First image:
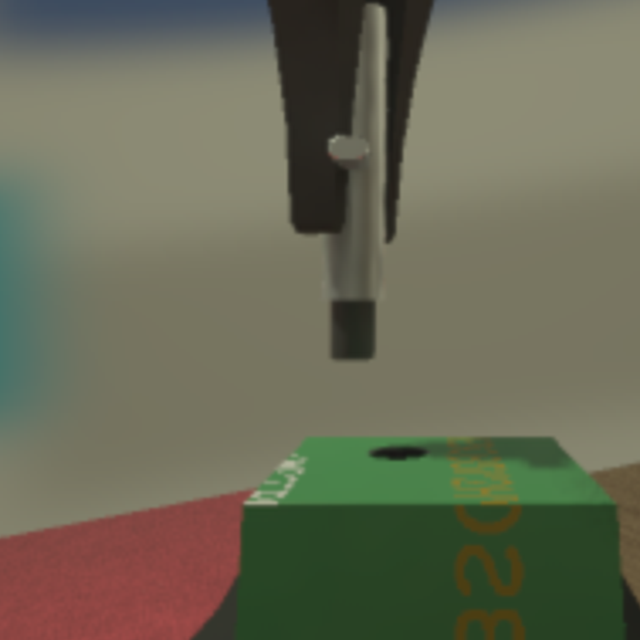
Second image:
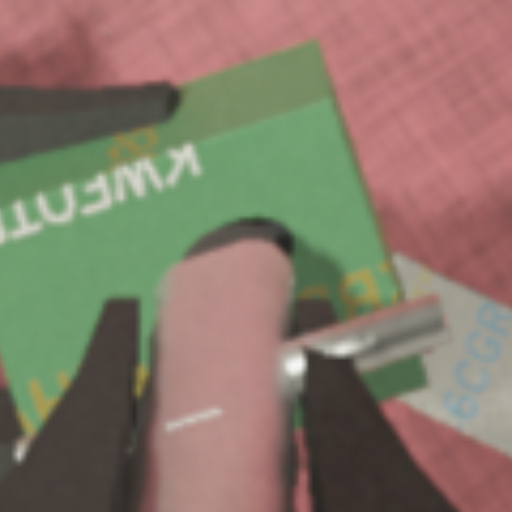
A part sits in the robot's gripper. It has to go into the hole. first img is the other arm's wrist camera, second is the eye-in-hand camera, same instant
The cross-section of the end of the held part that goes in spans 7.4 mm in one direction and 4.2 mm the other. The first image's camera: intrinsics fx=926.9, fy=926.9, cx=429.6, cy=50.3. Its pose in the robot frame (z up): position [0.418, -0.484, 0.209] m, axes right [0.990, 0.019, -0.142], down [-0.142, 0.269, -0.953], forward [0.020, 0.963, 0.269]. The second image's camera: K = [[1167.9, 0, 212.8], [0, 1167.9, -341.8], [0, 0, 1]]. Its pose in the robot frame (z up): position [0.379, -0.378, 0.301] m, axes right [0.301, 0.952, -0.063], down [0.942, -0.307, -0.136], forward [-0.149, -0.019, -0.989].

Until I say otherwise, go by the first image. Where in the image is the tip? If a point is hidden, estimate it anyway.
(352, 357)

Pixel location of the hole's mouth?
(398, 452)

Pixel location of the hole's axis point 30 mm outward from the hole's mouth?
(401, 126)

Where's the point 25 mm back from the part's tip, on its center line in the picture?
(357, 94)

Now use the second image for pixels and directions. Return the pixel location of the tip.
(227, 252)

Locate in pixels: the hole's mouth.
(244, 252)

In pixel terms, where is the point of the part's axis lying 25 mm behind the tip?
(210, 486)

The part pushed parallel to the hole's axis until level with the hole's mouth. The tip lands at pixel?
(228, 202)

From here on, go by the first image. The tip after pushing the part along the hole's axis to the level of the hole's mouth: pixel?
(350, 452)

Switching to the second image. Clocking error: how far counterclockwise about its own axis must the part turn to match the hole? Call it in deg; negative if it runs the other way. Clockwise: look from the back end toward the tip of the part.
-1

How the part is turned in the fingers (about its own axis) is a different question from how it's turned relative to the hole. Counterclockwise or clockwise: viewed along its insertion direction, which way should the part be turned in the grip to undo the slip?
It should be turned clockwise in the grip.

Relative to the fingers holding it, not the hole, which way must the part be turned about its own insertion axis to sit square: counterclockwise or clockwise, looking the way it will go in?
Clockwise

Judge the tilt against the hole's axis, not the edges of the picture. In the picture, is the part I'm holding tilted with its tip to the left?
No

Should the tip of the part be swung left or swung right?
It should be swung left.

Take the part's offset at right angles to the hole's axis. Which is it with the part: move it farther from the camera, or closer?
Move it farther from the camera, 4.2 mm.

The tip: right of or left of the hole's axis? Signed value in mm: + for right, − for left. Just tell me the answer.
-1.3

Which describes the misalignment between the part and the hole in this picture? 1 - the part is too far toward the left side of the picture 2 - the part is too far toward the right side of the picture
1
